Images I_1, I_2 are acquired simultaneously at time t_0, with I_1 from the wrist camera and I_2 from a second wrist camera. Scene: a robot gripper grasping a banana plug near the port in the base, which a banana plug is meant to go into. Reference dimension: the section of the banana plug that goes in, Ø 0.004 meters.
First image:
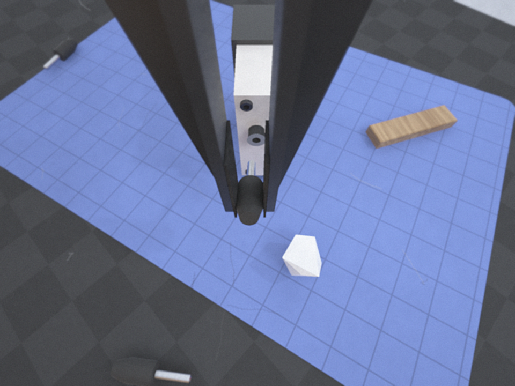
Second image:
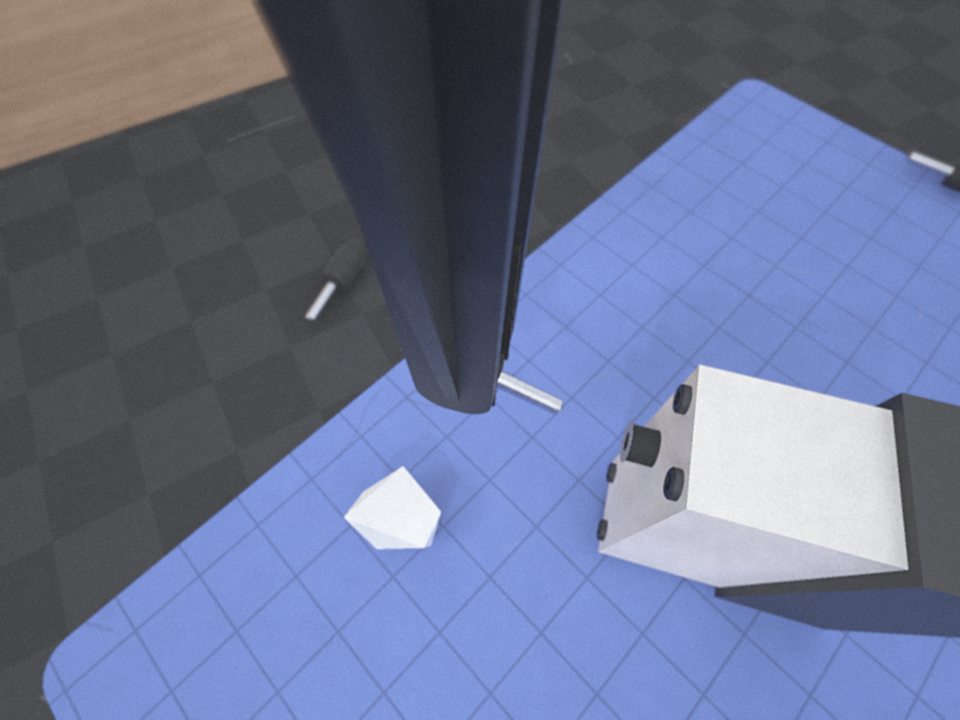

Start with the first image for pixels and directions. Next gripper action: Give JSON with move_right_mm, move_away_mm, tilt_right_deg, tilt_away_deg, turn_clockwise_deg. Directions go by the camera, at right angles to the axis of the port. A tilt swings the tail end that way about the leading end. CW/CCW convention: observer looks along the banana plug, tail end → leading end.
{"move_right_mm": 2.3, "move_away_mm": 4.4, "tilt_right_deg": 1, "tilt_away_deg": 25, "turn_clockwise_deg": 0}
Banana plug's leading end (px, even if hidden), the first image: [251, 163]
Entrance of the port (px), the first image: [256, 140]
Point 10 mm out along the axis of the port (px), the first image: [256, 156]
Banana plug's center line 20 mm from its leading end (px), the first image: [250, 188]
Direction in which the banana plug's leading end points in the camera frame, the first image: [0.01, -0.62, 0.79]
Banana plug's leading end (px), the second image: [559, 407]
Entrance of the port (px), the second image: [626, 441]
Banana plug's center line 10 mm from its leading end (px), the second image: [522, 390]
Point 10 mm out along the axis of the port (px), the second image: [584, 430]
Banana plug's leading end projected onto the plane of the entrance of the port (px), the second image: [633, 426]
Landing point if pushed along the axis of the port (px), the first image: [252, 134]
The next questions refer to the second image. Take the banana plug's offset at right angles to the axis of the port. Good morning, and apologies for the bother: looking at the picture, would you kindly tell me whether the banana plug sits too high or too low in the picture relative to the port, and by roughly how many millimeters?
Too high, by 3.7 mm
